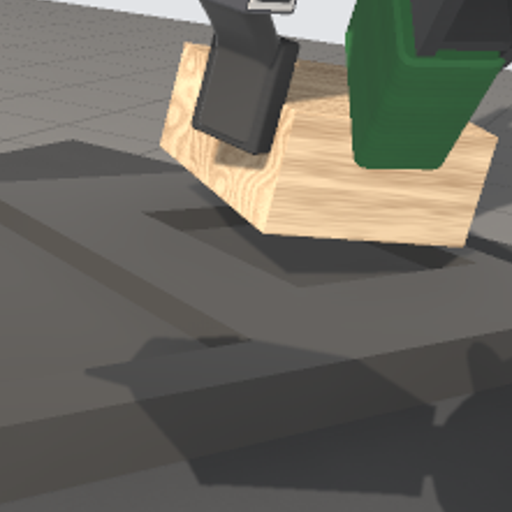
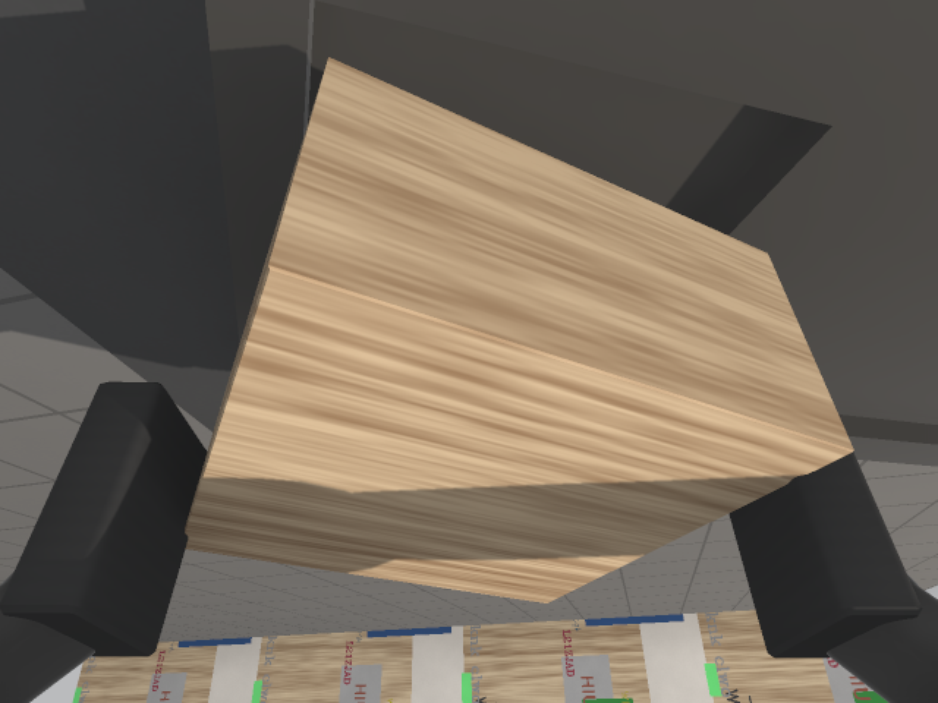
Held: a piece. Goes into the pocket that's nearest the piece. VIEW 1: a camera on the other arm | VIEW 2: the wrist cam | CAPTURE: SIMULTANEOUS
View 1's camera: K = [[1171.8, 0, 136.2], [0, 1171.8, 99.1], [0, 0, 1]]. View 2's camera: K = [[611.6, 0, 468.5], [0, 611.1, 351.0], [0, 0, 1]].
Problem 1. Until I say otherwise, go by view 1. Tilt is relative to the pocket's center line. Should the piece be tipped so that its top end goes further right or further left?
left
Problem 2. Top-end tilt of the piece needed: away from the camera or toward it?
The top end needs tilting 3° away from the camera.
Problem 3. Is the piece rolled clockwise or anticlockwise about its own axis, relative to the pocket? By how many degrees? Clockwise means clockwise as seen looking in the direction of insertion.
11 degrees clockwise
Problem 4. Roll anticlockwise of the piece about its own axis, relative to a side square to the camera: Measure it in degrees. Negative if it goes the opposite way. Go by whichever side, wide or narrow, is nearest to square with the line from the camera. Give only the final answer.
+36
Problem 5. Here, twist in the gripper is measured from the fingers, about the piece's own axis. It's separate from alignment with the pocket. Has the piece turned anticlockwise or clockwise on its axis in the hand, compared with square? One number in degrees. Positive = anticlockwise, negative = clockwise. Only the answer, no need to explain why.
-26
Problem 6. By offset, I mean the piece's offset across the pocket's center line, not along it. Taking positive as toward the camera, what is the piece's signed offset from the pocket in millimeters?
-7.8 mm
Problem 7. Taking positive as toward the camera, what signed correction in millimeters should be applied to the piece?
+7.8 mm
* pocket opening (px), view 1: (305, 237)
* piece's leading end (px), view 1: (304, 194)
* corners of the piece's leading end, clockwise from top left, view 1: (159, 146), (337, 164), (463, 247), (262, 234)
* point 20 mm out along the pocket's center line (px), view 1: (317, 153)
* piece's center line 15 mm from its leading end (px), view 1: (321, 135)
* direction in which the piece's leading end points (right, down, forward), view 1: [-0.23, 0.95, 0.23]
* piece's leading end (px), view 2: (467, 320)
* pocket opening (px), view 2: (510, 247)
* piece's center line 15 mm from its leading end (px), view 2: (467, 413)
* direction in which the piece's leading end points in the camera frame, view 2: [0.00, -0.79, 0.62]
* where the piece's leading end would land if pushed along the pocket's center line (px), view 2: (466, 271)
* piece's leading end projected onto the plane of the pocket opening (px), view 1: (300, 227)
